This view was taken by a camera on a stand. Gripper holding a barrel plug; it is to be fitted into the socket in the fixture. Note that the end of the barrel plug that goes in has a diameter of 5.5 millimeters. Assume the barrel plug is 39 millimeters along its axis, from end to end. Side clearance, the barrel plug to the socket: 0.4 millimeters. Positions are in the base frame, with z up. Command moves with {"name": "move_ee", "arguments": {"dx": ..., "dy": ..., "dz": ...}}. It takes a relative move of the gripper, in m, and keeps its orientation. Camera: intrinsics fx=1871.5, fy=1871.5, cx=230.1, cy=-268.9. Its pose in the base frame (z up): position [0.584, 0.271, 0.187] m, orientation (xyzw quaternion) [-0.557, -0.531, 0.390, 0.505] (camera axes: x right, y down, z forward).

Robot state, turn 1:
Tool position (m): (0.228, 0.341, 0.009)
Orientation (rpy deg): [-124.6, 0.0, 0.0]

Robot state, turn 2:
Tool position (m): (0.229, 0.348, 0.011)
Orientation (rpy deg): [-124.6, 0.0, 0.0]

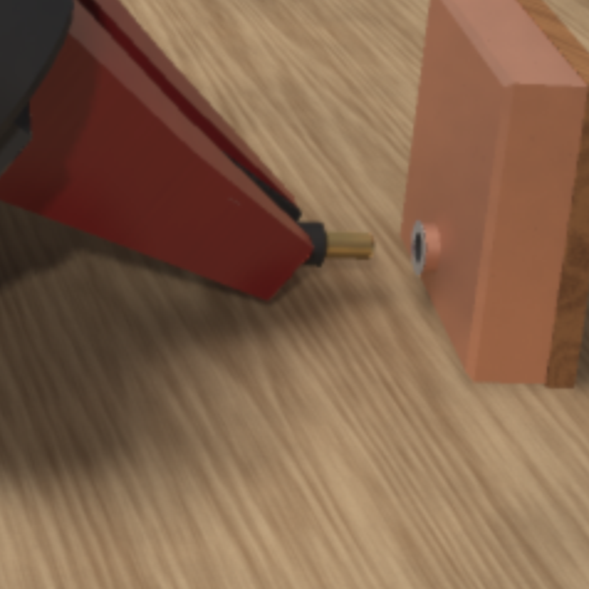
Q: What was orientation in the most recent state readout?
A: [-124.6, 0.0, 0.0]
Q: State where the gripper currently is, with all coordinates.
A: (0.229, 0.348, 0.011)
